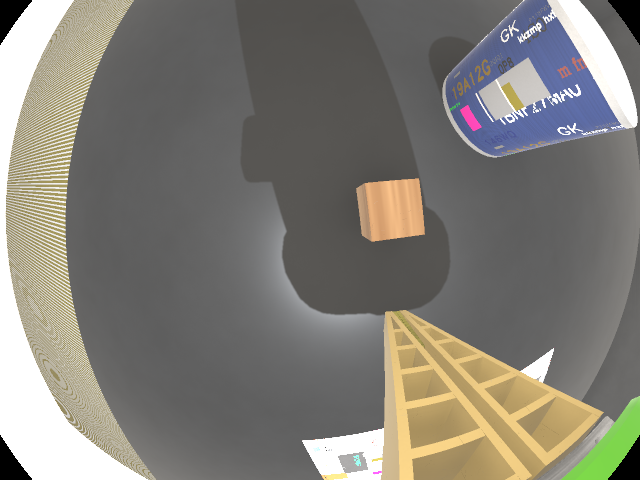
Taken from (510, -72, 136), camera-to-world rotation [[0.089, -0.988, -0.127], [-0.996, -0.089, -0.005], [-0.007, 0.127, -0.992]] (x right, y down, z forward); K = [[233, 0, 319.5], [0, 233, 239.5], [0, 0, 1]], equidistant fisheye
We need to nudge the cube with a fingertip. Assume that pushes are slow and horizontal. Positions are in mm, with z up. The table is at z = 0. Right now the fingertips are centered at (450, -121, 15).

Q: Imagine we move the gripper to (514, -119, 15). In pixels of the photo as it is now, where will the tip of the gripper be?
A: (407, 211)

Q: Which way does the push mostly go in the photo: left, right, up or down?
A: up

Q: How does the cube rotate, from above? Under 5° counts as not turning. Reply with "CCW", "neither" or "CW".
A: CCW

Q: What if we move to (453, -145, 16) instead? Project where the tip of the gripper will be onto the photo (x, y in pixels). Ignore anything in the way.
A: (430, 317)

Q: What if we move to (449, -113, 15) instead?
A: (381, 321)

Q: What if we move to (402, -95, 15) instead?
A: (340, 381)
